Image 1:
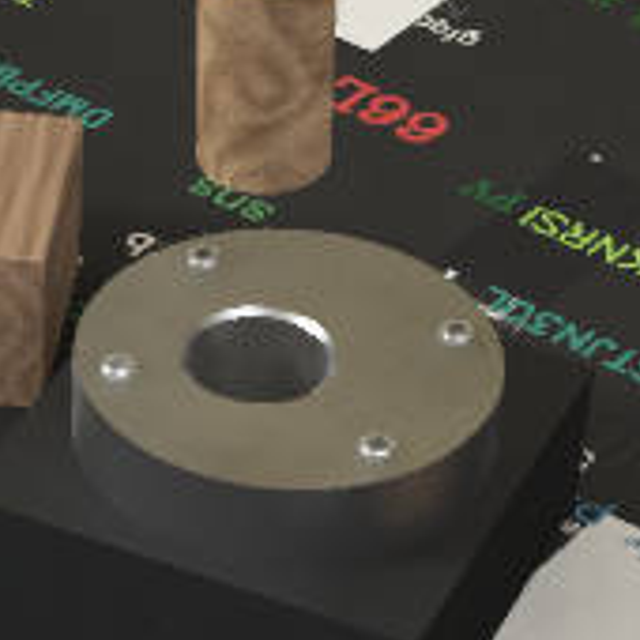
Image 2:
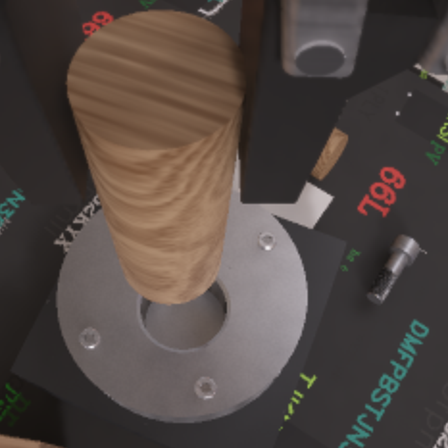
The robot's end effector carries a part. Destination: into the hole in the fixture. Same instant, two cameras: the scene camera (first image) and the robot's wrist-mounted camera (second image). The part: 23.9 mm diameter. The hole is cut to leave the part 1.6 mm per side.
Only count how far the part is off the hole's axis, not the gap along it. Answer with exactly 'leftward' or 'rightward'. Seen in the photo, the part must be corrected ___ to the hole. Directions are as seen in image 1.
rightward
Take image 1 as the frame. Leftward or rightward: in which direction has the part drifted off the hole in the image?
Leftward
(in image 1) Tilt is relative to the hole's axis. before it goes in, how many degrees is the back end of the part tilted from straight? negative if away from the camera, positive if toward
+2°
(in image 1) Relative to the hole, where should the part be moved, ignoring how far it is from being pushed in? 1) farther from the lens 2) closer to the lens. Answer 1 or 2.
2
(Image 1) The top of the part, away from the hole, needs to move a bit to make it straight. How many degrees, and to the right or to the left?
2° to the right
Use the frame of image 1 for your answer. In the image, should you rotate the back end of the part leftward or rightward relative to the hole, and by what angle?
Rightward, 2°
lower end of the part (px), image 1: (263, 153)
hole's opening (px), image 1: (258, 354)
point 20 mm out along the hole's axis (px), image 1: (264, 268)
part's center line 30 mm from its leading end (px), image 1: (267, 14)
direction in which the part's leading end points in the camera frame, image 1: [0.07, 0.74, 0.66]
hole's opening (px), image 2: (183, 306)
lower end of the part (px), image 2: (170, 255)
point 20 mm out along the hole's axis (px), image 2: (180, 284)
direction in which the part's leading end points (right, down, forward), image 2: [-0.05, 0.42, 0.91]
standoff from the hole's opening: 45 mm
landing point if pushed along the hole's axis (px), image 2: (179, 311)
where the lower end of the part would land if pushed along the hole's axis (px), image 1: (250, 350)
